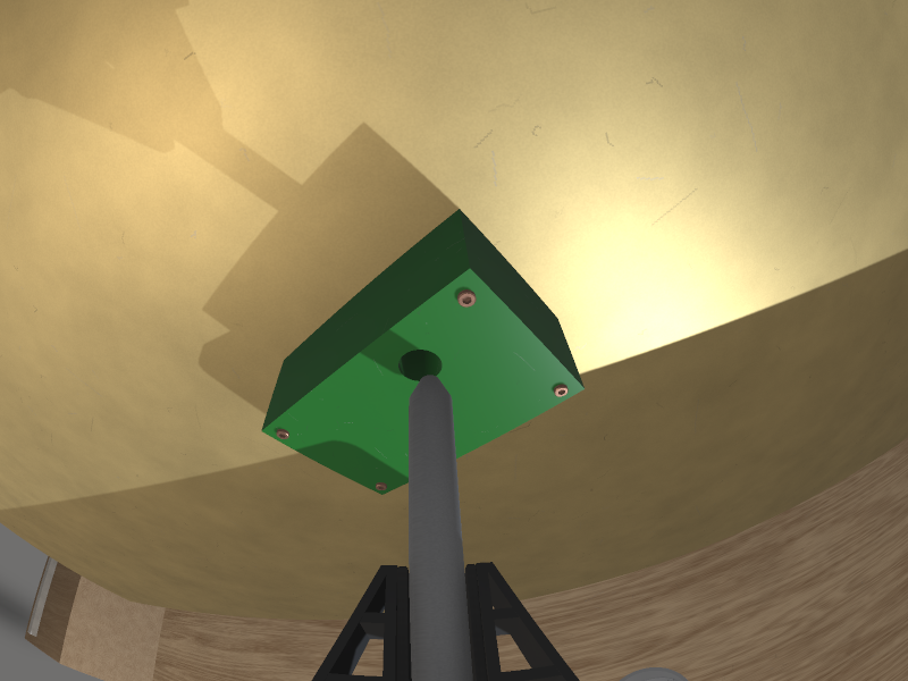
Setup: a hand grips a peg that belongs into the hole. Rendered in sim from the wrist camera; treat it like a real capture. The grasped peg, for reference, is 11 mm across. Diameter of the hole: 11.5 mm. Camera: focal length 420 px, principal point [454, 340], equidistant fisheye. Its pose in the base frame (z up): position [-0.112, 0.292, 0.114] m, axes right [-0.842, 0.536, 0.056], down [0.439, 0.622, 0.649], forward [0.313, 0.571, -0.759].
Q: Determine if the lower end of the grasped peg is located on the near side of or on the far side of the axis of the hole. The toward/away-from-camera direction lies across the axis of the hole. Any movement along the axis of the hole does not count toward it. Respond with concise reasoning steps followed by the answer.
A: Tip at [429, 381], hole at [420, 365]
Gap along the axis ≈ 2.0 mm
Pushed straight in, it lands at [429, 375]
Its miss has a component of 10.1 px to the far side
Scale that way ≈ 2.68 px/mm
Offset = 10.1 / 2.68 = 3.8 mm
Answer: Far side
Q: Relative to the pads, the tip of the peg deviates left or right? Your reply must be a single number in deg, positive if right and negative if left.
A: 0
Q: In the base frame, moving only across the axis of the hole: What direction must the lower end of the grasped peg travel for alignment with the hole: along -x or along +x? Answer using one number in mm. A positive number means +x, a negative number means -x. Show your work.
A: Move right ≈ -2.5 mm, along [-0.82, 0.57, 0.00]
Move to the far side ≈ -3.8 mm, along [0.57, 0.82, 0.00]
x: -2.5 × -0.82 + -3.8 × 0.57 = -0.1 mm
Answer: -0.1
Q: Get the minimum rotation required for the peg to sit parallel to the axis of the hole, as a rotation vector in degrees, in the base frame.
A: [3, -2, 0]
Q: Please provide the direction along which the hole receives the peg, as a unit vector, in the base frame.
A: [0.00, 0.00, -1.00]
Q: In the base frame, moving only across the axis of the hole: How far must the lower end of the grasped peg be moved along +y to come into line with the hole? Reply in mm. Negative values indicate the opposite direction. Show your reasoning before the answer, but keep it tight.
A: Move right ≈ -2.5 mm, along [-0.82, 0.57, 0.00]
Move to the far side ≈ -3.8 mm, along [0.57, 0.82, 0.00]
y: -2.5 × 0.57 + -3.8 × 0.82 = -4.5 mm
Answer: -4.5
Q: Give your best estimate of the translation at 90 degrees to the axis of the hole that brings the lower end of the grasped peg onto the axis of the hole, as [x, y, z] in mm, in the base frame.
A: [-0.1, -4.5, 0.0]
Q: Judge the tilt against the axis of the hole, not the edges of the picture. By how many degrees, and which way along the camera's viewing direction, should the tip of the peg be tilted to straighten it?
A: 3° away from the camera
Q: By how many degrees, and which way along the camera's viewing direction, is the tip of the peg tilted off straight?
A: 3° toward the camera
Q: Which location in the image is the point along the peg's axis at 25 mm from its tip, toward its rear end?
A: [432, 463]
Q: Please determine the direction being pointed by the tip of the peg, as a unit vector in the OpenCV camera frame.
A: [-0.06, -0.69, 0.72]
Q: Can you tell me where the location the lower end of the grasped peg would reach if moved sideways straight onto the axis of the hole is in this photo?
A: [420, 371]
